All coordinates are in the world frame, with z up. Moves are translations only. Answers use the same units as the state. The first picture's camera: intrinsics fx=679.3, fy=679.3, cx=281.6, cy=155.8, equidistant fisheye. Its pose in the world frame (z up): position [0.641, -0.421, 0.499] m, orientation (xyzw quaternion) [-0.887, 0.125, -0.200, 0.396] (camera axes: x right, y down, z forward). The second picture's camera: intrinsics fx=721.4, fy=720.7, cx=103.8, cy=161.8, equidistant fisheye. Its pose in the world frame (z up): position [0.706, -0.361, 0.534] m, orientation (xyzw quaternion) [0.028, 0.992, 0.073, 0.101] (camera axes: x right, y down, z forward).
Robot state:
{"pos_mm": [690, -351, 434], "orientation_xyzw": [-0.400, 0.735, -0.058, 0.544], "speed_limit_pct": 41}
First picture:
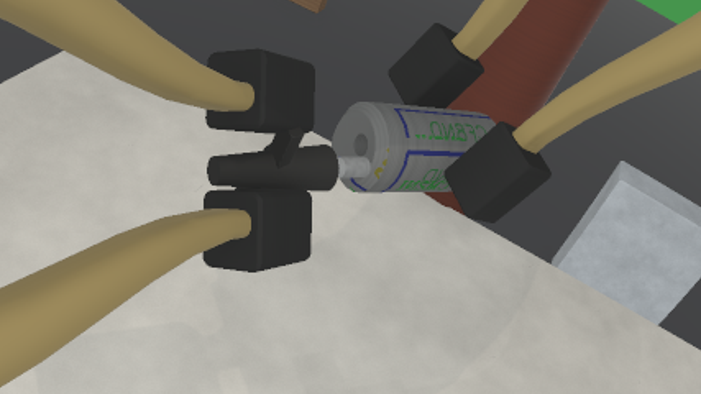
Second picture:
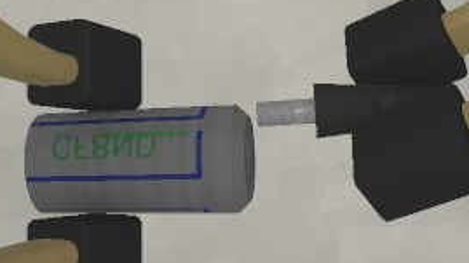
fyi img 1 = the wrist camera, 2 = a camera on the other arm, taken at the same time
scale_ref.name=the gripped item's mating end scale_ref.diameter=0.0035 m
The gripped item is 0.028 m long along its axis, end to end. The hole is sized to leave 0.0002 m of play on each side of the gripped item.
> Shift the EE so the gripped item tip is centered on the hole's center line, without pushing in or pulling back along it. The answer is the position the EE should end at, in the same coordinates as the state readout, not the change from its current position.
[690, -346, 435]

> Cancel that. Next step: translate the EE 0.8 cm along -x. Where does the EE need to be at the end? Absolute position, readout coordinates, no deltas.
[682, -351, 434]
